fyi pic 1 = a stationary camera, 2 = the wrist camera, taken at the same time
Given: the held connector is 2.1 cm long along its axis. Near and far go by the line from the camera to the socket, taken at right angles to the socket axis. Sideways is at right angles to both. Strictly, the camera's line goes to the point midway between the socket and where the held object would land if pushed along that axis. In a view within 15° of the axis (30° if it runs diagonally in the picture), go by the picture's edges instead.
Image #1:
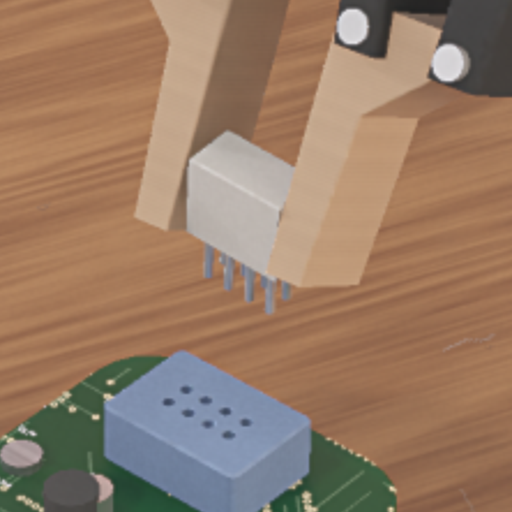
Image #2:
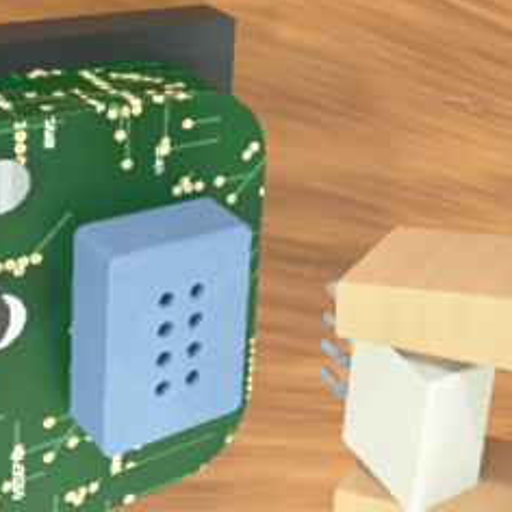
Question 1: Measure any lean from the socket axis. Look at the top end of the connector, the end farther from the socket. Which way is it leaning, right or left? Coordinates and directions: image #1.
Right
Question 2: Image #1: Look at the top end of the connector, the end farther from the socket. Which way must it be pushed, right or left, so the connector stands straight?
Left
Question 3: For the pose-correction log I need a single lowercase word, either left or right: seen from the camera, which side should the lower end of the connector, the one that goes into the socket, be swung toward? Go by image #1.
right
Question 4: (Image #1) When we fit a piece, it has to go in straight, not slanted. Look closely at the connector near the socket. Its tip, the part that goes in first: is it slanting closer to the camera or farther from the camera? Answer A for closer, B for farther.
B
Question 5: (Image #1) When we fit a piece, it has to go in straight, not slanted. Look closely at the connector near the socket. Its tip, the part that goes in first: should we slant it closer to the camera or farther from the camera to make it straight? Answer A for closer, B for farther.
A
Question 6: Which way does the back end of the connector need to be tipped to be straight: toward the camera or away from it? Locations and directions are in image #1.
The back end needs to be tipped away from the camera.
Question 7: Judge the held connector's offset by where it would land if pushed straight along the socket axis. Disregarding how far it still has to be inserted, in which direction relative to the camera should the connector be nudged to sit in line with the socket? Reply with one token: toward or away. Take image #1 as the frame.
toward
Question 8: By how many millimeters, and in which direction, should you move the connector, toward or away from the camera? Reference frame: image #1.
11.8 mm toward the camera
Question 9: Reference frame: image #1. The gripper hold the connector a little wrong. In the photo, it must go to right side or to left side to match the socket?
Left side
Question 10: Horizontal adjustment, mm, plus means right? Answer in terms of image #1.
-5.2 mm
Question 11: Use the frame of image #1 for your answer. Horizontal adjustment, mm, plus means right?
-5.2 mm
